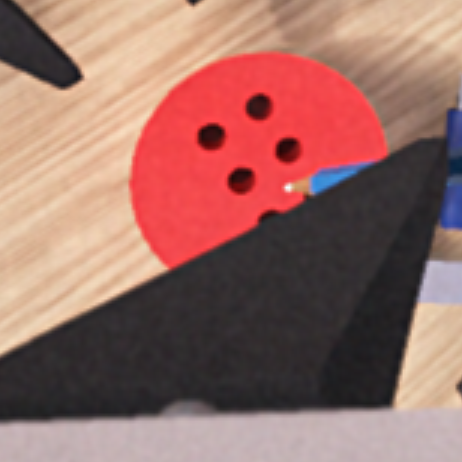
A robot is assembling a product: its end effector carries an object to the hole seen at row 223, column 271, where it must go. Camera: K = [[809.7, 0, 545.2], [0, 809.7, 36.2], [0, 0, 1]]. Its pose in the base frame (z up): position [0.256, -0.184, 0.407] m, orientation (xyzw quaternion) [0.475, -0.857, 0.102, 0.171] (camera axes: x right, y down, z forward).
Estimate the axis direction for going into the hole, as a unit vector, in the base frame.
[0.00, 0.00, -1.00]
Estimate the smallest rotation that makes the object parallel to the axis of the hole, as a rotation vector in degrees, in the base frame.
[-26, 4, 0]
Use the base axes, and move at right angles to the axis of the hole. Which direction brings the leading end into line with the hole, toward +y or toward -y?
+y
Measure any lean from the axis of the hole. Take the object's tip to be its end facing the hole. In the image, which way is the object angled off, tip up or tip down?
Tip down
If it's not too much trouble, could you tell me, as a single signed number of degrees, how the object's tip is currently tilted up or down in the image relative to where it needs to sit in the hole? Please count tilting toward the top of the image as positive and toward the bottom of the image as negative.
-10°
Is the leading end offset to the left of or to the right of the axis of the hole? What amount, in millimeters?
right, 2.0 mm
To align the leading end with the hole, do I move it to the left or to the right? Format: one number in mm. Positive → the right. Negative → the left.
-2.0
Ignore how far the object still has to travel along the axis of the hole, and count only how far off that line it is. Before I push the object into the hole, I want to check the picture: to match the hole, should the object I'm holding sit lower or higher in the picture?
lower
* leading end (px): (285, 188)
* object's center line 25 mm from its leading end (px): (341, 180)
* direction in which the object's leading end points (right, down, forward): [-0.73, 0.19, 0.66]
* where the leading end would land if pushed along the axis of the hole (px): (279, 177)
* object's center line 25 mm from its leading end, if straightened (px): (296, 205)
